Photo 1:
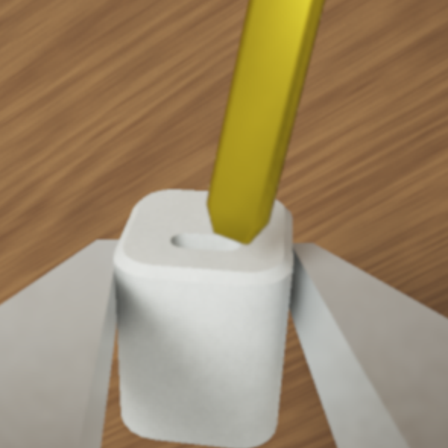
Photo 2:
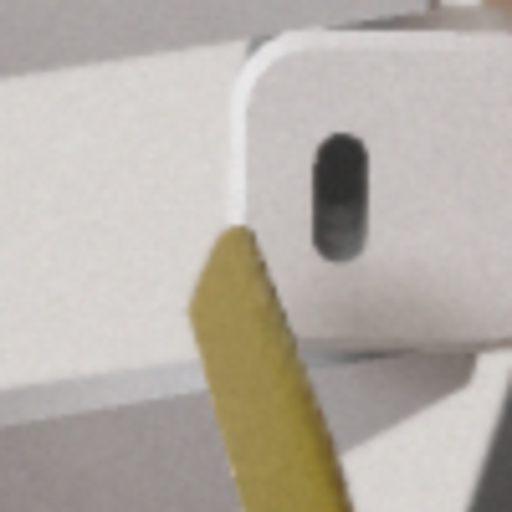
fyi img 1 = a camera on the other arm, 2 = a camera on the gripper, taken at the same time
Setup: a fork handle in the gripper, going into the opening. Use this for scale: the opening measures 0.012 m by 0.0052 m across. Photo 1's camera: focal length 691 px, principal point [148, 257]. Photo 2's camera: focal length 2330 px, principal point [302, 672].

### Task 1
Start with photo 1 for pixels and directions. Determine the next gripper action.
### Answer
Tilt the fork handle's back end 9.8° left and 8.3° closer to the camera, pivoting on its leading end. Roll it 23.8° counterclockwise, as seen from its back end. Move the fork handle 0.004 m left and 0.011 m farther from the camera. Then guide it straight in.
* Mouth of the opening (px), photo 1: [205, 241]
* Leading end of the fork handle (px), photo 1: [231, 237]
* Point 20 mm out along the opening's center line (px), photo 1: [208, 127]
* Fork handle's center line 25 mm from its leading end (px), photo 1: [270, 66]
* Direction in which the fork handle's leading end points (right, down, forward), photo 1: [-0.17, 0.91, 0.38]
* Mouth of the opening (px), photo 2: [340, 198]
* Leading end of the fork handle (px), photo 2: [217, 262]
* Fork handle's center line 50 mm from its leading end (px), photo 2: [294, 496]
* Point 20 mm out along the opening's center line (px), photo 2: [342, 235]
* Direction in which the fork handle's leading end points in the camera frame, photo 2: [-0.14, -0.49, 0.86]
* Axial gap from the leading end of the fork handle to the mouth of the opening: 0.007 m
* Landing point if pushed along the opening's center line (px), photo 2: [220, 248]
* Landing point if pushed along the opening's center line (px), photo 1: [229, 278]
